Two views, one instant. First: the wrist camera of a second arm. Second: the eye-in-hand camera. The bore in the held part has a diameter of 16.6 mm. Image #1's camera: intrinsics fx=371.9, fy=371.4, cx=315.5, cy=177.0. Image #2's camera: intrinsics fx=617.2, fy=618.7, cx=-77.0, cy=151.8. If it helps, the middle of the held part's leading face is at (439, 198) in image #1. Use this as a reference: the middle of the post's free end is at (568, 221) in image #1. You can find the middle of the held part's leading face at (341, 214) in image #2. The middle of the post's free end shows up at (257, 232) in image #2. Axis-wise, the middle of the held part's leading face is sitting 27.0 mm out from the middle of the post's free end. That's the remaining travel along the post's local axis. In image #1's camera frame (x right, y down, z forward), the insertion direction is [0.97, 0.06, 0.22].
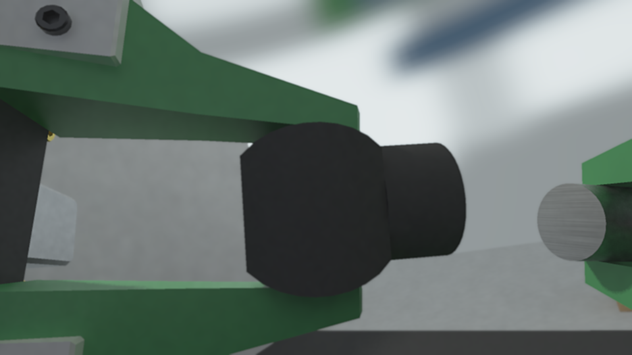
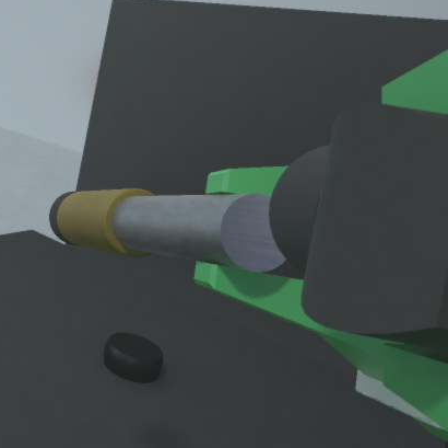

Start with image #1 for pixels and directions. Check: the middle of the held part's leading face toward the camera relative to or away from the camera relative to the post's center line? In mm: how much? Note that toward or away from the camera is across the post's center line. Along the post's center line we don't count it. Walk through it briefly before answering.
Image #1: leading end at (439, 198), post at (568, 221)
Image #2: leading end at (341, 214), post at (257, 232)
Let g be the gap along the axis, d the offset away from image #1's camera, and s the offset downward in image #1
s ≈ -3.5 mm
In image #1 it looks 21.2 mm out along the axis: 0.68 g + 0.73 d + 0.02 s = 21.2
In image #2 it looks 11.6 mm out along the axis: 0.54 g - 0.84 d - 0.11 s = 11.6
Solving: g = 27.0 mm, d = 4.0 mm
Answer: away, 4.0 mm
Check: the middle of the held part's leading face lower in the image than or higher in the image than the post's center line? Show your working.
Leading end at (439, 198), post at (568, 221)
Gap along the axis ≈ 27.0 mm
Pushed straight on, it lands at (552, 204)
Its miss has a component of 16.8 px up in the image
Scale that way ≈ 4.76 px/mm
Offset = 16.8 / 4.76 = 3.5 mm
Answer: higher
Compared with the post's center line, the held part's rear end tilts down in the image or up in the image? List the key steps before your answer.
Leading end at (439, 198)
30 mm back along its center line: (289, 209)
If it were straight, that would be at (290, 190)
The difference has a component of 18.6 px down in the image
At about 5.35 px/mm, that's 18.6 / 5.35 = 3.5 mm
Its rear end leans asin(3.5 / 30) = 7° that way, so its leading end points up in the image
Answer: down
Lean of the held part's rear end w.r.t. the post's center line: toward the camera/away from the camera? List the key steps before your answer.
If it were straight, the held part would be seen about 59° from end-on
It's seen about 67° from end-on
Its rear end leans 67 - 59 = 8° away from the camera, so its leading end points toward the camera
Answer: away
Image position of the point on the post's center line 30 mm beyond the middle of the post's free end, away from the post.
(435, 216)
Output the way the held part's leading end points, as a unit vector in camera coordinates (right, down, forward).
[0.99, -0.07, 0.09]
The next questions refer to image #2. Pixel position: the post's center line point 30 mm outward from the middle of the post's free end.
(376, 242)
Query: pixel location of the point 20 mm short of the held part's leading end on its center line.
(433, 230)
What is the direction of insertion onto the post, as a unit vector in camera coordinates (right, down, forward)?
[-0.07, 0.08, 0.99]
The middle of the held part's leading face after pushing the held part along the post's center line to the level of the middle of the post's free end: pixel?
(242, 211)
